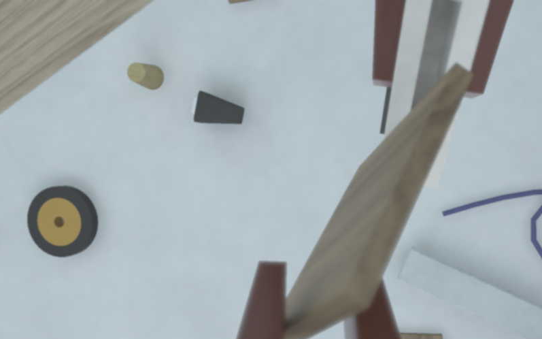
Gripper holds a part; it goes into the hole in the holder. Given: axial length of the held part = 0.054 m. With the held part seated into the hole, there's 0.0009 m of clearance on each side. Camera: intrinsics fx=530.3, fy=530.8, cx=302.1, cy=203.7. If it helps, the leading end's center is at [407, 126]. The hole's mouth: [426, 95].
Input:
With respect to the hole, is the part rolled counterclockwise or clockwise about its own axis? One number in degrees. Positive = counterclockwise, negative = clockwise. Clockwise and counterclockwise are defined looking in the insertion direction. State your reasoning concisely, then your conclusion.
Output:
Across its leading end, its midline runs from [400, 121] to [415, 132]
Matched to the hole, that would run from [399, 124] to [416, 129]
So it's rolled about 24° clockwise
=> -24

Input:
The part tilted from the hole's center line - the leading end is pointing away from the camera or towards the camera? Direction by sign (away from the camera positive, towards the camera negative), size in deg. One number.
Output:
-8

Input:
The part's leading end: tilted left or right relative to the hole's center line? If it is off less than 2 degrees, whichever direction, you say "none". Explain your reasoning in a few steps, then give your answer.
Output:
Leading end at [407, 126]
50 mm back along its center line: [313, 311]
If it were straight, that would be at [387, 308]
The difference has a component of 77.3 px left
At about 5.88 px/mm, that's 77.3 / 5.88 = 13.1 mm
Its tail end leans asin(13.1 / 50) = 15° that way, so its leading end points right
=> Right

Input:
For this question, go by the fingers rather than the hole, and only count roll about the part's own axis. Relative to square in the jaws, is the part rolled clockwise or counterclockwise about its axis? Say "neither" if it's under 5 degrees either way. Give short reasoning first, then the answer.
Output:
Across its leading end, its midline runs from [400, 121] to [415, 132]
Square in the fingers, that would run from [399, 123] to [416, 130]
So it's rolled about 20° clockwise
=> Clockwise

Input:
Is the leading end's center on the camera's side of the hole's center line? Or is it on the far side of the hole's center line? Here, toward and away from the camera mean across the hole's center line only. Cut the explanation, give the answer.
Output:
Far side

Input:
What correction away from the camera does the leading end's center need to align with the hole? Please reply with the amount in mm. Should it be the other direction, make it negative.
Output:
-3.3
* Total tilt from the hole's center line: 17 degrees
